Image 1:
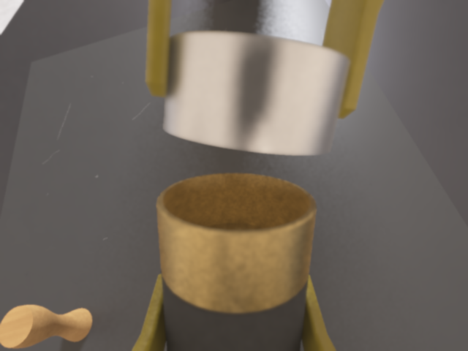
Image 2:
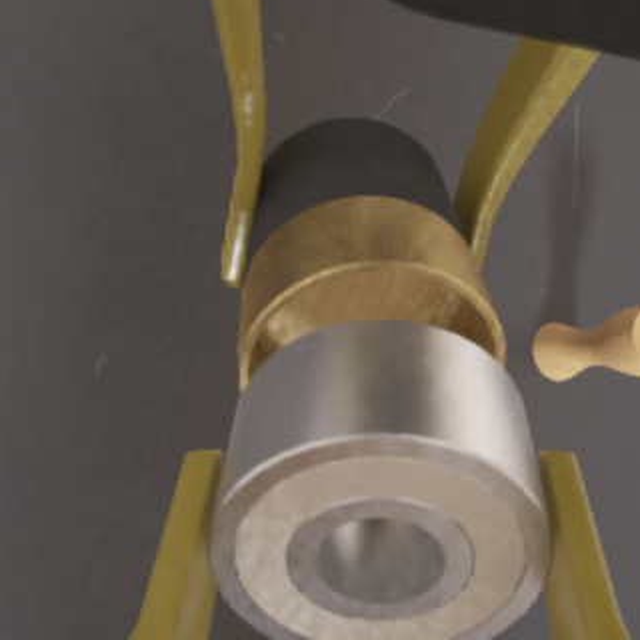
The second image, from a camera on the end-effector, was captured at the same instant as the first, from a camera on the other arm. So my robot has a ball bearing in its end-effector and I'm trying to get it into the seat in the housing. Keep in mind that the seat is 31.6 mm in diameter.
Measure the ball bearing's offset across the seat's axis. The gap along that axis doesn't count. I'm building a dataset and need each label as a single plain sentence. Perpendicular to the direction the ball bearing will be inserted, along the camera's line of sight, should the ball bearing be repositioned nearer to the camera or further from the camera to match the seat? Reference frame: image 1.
It should be repositioned further from the camera.

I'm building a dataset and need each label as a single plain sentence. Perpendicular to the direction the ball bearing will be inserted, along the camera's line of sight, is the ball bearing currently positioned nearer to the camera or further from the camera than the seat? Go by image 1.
It is positioned nearer to the camera.

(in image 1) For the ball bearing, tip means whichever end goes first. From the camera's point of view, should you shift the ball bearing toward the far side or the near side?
The far side

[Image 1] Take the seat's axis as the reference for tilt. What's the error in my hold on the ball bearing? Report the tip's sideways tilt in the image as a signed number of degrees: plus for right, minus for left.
-6.1°

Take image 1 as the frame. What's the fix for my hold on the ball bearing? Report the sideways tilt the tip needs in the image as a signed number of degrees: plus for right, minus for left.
6.1°

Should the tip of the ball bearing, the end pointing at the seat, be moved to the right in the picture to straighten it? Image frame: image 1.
Yes

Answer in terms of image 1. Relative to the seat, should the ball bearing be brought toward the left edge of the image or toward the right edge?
It should be brought toward the left edge.

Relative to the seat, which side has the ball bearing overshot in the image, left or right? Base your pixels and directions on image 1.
Right

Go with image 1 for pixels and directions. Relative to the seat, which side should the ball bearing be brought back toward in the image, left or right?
Left

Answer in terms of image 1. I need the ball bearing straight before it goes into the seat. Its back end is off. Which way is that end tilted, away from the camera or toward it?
Away from the camera.

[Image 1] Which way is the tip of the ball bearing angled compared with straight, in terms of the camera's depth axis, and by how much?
Toward the camera, 2.3°
